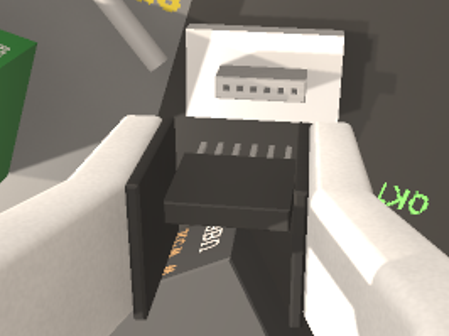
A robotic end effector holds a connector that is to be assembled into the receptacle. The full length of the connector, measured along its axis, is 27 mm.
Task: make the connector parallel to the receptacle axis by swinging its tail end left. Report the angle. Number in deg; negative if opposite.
-1.4
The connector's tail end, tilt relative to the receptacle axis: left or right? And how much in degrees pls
1.4° left
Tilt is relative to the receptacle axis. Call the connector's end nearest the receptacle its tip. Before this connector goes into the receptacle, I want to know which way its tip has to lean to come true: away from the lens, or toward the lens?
Away from the lens
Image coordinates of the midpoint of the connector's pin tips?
(246,146)
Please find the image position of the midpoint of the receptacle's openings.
(260,89)
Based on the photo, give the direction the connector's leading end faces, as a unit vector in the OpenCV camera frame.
[0.11, -0.50, 0.86]
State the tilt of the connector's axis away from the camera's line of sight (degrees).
28.4
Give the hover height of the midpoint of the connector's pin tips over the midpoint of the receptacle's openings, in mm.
42.6
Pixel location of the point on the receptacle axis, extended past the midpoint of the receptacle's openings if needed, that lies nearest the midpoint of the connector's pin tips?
(246,151)
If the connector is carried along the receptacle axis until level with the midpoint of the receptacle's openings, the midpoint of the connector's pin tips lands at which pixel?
(260,85)
